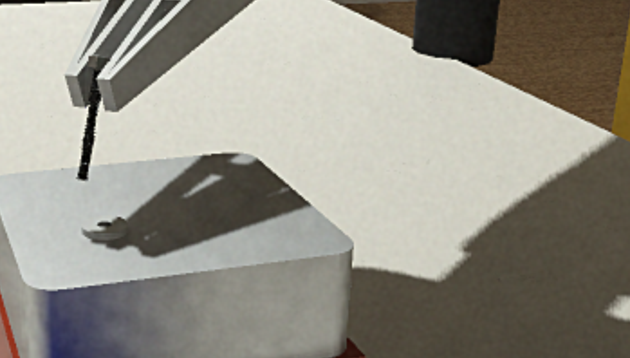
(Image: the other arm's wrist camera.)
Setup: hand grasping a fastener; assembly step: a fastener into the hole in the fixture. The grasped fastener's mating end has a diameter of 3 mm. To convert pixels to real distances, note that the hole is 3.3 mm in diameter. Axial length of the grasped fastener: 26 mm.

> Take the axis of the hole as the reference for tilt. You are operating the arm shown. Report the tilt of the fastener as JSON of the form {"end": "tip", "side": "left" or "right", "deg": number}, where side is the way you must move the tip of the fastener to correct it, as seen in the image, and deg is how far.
{"end": "tip", "side": "right", "deg": 10}
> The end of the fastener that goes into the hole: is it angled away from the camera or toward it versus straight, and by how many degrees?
Toward the camera, 19°
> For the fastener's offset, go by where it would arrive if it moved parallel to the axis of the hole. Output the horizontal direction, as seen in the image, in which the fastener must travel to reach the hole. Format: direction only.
right
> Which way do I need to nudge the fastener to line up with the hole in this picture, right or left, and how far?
Right, 4.5 mm
